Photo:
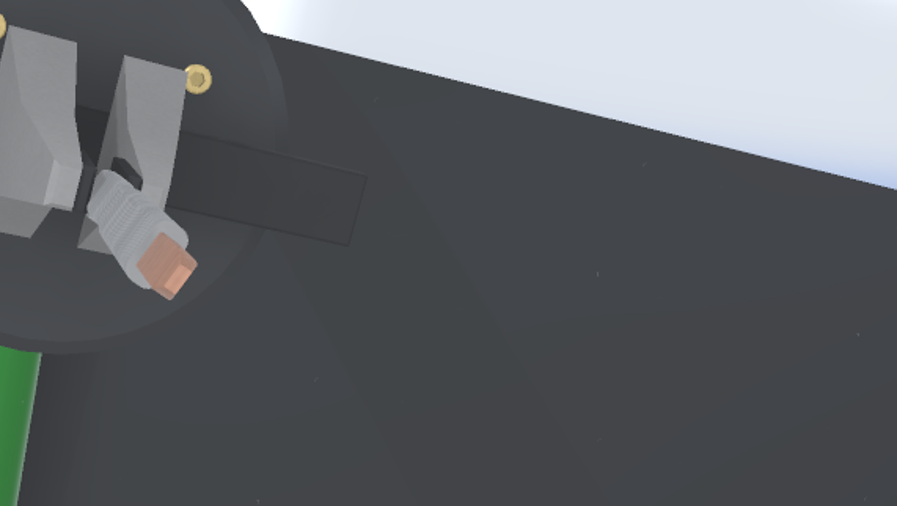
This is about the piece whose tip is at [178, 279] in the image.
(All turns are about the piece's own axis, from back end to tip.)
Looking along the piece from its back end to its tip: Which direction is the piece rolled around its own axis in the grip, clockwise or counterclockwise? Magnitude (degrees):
23° counterclockwise
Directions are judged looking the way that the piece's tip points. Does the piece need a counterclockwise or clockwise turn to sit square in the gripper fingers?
Clockwise
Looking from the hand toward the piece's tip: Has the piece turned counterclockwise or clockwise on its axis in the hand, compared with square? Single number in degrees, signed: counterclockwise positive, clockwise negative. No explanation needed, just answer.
23
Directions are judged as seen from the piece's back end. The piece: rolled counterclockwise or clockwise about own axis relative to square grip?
Counterclockwise
